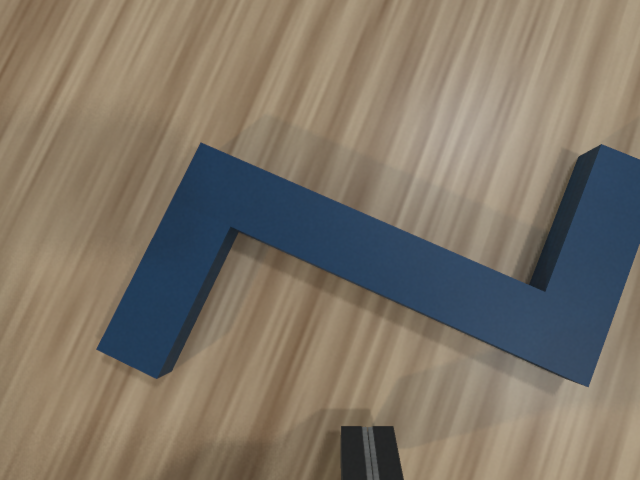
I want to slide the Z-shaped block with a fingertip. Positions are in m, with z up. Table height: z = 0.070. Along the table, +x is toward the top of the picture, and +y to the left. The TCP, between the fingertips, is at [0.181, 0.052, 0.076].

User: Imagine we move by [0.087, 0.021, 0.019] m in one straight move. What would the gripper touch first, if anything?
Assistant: Nothing
